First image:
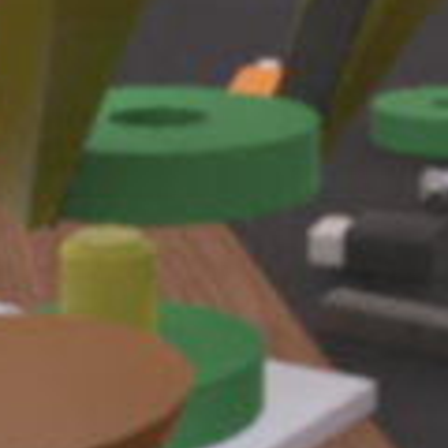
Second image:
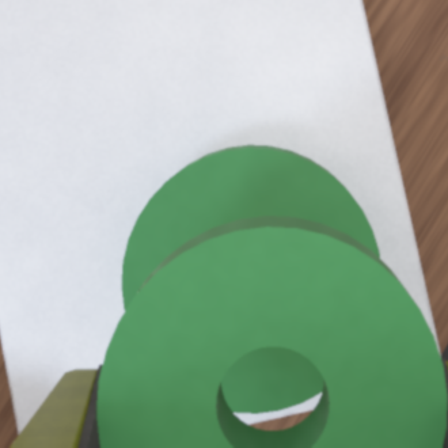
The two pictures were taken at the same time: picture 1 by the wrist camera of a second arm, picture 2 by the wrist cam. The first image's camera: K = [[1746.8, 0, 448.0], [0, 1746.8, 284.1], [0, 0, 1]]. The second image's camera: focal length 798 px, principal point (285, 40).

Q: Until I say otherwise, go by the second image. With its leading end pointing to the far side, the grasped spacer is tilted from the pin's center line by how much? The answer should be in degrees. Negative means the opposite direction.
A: 0

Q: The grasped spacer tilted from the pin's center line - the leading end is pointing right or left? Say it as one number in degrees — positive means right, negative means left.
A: 0

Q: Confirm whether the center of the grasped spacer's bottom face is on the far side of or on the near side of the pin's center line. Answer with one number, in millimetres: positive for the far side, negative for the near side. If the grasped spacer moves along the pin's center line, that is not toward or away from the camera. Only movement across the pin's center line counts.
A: 7.7

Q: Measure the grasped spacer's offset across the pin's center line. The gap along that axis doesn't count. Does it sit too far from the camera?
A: Yes.
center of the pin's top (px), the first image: (107, 235)
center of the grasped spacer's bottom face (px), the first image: (160, 186)
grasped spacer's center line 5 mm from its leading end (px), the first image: (159, 151)
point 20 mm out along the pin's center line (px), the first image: (102, 95)
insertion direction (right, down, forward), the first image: [-0.02, 0.96, 0.29]
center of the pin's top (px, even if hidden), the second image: (249, 304)
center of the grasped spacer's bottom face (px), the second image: (272, 377)
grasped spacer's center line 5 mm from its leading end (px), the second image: (272, 390)
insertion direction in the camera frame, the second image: [-0.02, 0.07, 1.00]
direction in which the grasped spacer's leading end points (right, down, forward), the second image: [-0.02, 0.07, 1.00]
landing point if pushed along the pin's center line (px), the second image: (272, 358)
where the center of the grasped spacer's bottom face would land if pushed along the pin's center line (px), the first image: (161, 240)

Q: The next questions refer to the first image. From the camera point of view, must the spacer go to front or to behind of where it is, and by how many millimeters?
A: To behind, 3.8 mm

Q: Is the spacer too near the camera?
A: Yes
